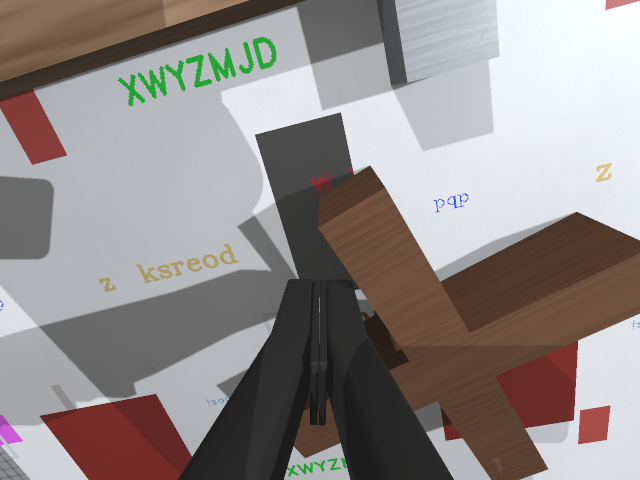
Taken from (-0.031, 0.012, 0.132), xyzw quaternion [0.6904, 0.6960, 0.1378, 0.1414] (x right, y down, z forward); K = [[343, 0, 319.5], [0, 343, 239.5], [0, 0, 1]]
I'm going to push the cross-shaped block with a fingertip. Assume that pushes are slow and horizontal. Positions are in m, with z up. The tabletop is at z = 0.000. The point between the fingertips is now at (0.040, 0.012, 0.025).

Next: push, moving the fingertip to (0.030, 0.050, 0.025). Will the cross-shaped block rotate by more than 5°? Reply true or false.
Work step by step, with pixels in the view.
The push goes from (319, 305) to (427, 282).
In the view, it goes mostly right.
The center of mass is at (437, 337). Projected to the push's height, it's at (444, 350).
The push's line passes above the center of mass.
Pushing right, above the center of mass, turns it clockwise.
Answer: true

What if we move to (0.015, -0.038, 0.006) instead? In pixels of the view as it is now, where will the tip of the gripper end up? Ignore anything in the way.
(193, 222)

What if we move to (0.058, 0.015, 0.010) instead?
(327, 320)
